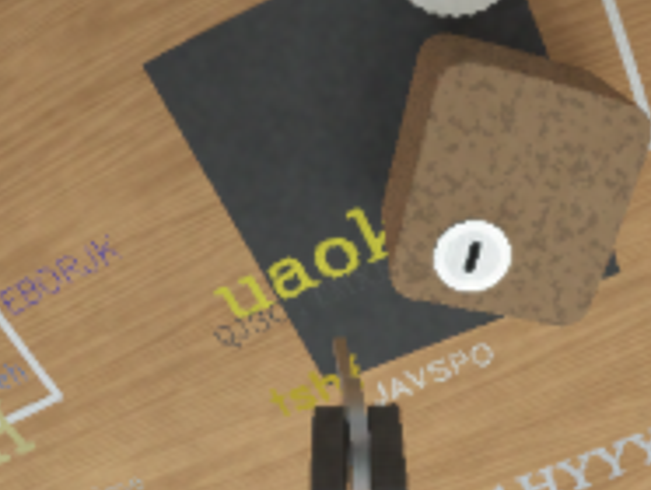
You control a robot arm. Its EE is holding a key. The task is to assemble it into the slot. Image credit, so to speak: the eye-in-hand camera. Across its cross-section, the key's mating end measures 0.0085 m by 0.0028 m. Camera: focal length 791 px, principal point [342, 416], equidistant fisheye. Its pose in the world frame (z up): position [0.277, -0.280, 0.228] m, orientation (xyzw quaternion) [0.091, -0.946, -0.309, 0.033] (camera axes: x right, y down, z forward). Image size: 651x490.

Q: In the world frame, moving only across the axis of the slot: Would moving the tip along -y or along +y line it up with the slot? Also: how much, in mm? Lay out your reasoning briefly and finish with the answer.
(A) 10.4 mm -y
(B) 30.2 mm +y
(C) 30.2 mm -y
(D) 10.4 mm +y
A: Move right ≈ 37.7 mm, along [-0.93, -0.36, 0.00]
Move to the far side ≈ -17.9 mm, along [-0.36, 0.93, 0.00]
y: 37.7 × -0.36 + -17.9 × 0.93 = -30.2 mm
Answer: C
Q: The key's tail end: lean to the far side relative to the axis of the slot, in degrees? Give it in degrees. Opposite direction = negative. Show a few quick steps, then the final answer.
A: Tip at [339, 345]
50 mm back along its center line: [361, 470]
If it were straight, that would be at [340, 467]
The difference has a component of 5.9 px to the far side
At about 3.63 px/mm, that's 5.9 / 3.63 = 1.6 mm
Its tail end leans asin(1.6 / 50) = 2° that way, so its tip points to the near side
Answer: +2
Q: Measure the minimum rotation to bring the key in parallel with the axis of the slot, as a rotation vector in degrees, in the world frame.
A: [0, 5, 0]
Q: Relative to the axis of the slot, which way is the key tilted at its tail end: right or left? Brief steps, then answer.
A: Tip at [339, 345]
50 mm back along its center line: [361, 470]
If it were straight, that would be at [340, 467]
The difference has a component of 19.7 px right
At about 4.68 px/mm, that's 19.7 / 4.68 = 4.2 mm
Its tail end leans asin(4.2 / 50) = 5° that way, so its tip points left
Answer: right
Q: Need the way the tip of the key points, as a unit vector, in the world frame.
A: [0.09, 0.00, -1.00]
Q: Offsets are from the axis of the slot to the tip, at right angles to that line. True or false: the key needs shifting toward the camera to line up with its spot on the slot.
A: True
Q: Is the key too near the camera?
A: No
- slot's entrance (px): [472, 257]
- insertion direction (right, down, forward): [-0.01, -0.59, 0.81]
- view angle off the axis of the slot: 26°
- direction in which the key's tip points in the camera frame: [-0.10, -0.60, 0.79]
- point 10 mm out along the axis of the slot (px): [478, 274]
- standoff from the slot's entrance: 3.5 mm
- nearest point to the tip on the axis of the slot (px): [474, 262]
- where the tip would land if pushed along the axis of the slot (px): [339, 338]
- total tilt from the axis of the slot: 5°
